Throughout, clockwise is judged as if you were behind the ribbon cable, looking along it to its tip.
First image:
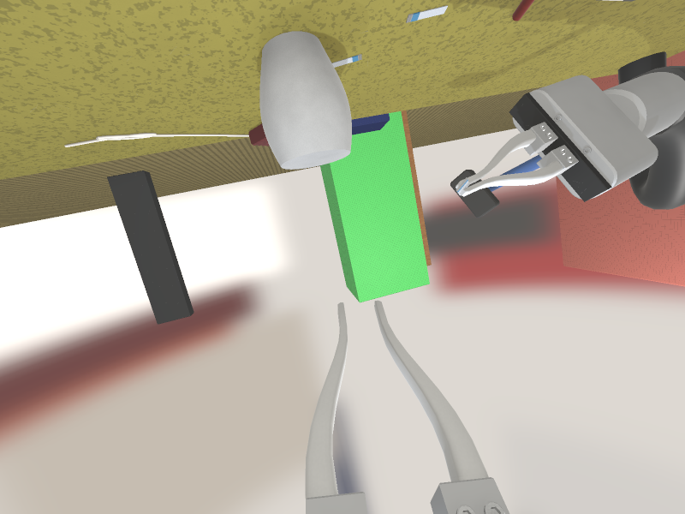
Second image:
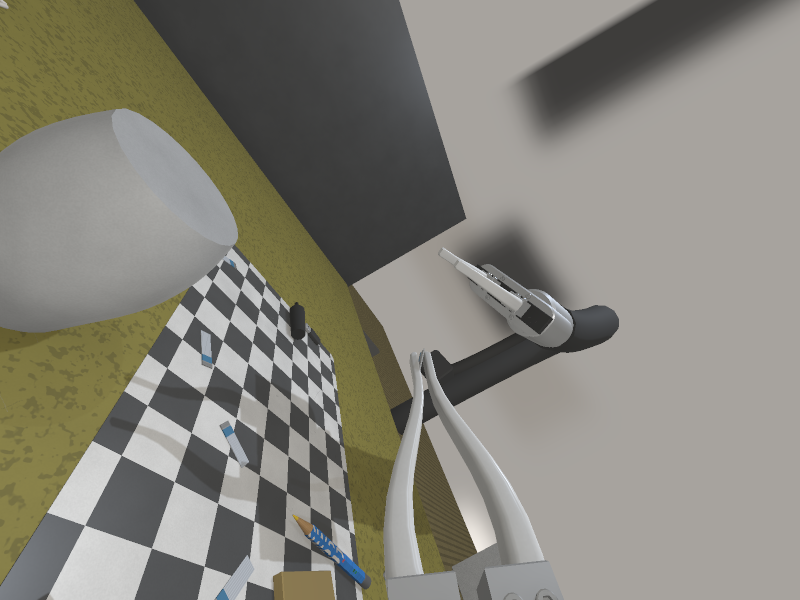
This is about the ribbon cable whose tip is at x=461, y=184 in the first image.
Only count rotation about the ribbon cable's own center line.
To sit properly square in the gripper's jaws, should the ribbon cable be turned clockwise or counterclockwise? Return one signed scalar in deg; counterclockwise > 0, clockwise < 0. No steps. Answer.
17

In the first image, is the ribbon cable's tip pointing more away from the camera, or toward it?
Toward
